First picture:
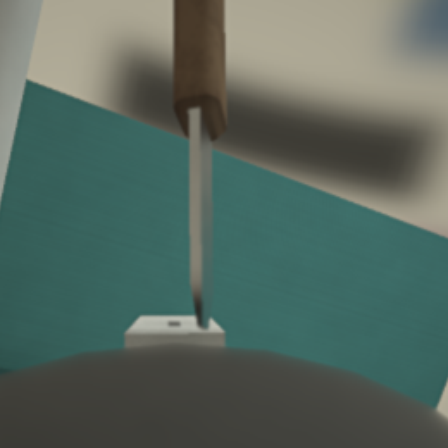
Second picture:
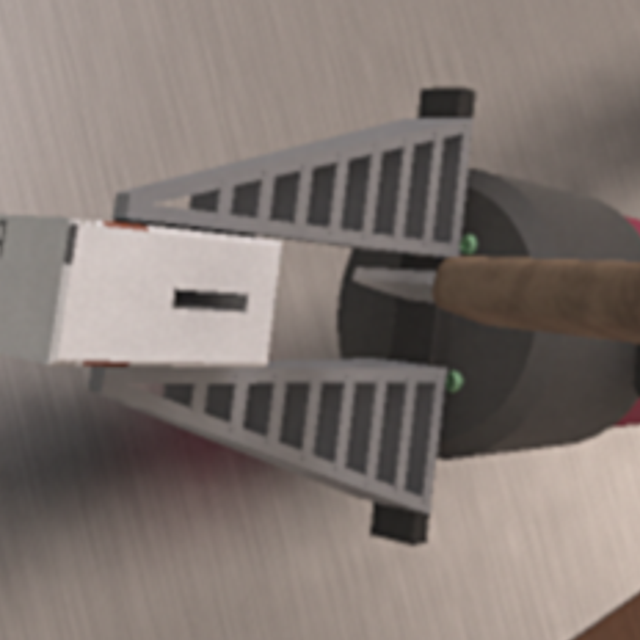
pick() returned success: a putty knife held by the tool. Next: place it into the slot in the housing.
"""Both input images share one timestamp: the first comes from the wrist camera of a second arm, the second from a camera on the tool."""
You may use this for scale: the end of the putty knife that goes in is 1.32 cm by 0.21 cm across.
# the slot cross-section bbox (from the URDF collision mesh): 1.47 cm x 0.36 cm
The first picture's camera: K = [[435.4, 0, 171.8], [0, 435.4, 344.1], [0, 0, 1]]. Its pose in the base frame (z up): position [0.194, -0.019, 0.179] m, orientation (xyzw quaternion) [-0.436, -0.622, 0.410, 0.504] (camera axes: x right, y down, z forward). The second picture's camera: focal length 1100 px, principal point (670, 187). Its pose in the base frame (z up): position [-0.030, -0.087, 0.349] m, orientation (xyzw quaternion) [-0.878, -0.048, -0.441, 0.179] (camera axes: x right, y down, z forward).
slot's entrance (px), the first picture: (174, 323)
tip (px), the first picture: (203, 328)
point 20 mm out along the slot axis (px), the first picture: (173, 248)
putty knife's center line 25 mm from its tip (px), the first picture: (201, 205)
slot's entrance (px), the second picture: (211, 301)
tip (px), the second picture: (367, 282)
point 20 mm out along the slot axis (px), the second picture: (273, 309)
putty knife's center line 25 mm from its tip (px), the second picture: (423, 287)
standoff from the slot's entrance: 2 mm
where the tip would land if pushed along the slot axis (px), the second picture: (360, 282)
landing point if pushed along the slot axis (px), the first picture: (203, 339)
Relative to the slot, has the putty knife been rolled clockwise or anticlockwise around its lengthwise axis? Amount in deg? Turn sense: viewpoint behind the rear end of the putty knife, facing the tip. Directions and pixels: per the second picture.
15° clockwise
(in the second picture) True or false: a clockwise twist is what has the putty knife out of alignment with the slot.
True
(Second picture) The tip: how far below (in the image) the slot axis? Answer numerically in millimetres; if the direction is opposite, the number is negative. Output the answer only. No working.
-7
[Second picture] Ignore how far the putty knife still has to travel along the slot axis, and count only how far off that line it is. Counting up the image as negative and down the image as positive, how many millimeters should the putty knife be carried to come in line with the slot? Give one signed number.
+7 mm
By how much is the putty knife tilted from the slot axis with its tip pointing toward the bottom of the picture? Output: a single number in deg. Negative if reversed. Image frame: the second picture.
0
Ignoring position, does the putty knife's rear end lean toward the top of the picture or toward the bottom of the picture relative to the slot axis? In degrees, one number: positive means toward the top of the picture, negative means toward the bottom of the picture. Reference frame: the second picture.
0
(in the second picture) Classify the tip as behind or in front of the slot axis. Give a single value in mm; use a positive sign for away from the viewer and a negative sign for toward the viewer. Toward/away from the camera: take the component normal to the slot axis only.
32
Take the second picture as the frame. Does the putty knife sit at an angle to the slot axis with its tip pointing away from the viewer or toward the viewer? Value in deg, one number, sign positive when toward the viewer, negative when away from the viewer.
-13
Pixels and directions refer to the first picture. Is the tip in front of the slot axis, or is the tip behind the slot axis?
in front
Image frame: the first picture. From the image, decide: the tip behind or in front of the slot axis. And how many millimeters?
32 mm in front
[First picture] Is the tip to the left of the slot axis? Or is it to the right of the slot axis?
right
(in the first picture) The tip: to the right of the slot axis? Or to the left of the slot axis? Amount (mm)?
7 mm right
